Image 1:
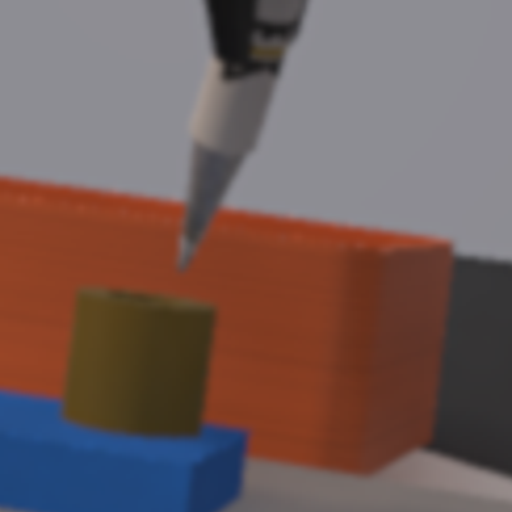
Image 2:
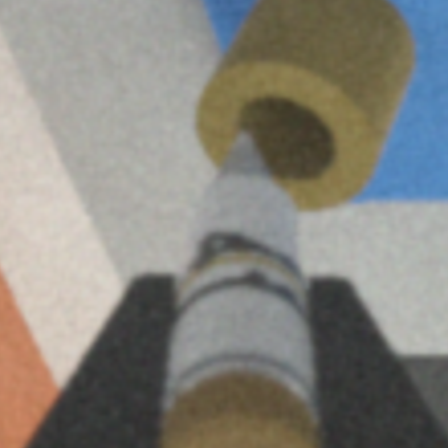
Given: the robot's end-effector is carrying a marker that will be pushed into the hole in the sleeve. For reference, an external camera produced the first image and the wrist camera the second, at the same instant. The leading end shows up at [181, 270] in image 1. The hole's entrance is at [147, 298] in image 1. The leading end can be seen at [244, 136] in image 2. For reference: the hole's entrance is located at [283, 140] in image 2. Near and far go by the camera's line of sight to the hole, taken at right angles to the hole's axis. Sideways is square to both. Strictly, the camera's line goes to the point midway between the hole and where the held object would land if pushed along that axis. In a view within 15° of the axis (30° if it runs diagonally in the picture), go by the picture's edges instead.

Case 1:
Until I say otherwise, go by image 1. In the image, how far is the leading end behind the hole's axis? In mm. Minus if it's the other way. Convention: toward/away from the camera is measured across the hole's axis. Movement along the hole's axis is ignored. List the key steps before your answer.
Image 1: leading end at [181, 270], hole at [147, 298]
Image 2: leading end at [244, 136], hole at [283, 140]
Let g be the gap along the axis, d the offset away from image 1's camera, and s the offset to the right in image 1
s ≈ 6.5 mm
In image 1 it looks 6.7 mm out along the axis: 1.0 g + 0.08 d = 6.7
In image 2 it looks -5.7 mm across the axis (right is positive): -0.65 d - 0.76 s = -5.7
Solving: g = 6.6 mm, d = 1.2 mm
Answer: 1.2
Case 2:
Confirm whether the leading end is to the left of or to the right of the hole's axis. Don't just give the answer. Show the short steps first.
Leading end at [181, 270], hole at [147, 298]
Gap along the axis ≈ 6.7 mm
Pushed straight in, it lands at [177, 301]
Its miss has a component of 30.1 px to the right
Scale that way ≈ 4.65 px/mm
Offset = 30.1 / 4.65 = 6.5 mm
Answer: right
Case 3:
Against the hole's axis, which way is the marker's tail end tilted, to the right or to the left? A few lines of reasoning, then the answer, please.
Leading end at [181, 270]
50 mm back along its center line: [244, 69]
If it were straight, that would be at [210, 40]
The difference has a component of 35.8 px to the right
At about 4.72 px/mm, that's 35.8 / 4.72 = 7.6 mm
Its tail end leans asin(7.6 / 50) = 9° that way, so its leading end points to the left
Answer: right
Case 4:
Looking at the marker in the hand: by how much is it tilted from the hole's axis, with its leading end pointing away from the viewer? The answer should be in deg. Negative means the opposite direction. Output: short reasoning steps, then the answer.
If it were straight, the marker would be seen about 86° from end-on
It's seen about 60° from end-on
Its tail end leans 86 - 60 = 26° toward the viewer, so its leading end points away from the viewer
Answer: 26
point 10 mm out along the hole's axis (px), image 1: [153, 251]
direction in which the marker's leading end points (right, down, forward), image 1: [-0.26, 0.89, 0.38]
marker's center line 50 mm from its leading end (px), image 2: [242, 283]
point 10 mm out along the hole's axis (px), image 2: [263, 180]
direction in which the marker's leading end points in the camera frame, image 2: [-0.03, -0.21, 0.98]
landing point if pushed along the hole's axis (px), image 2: [258, 110]
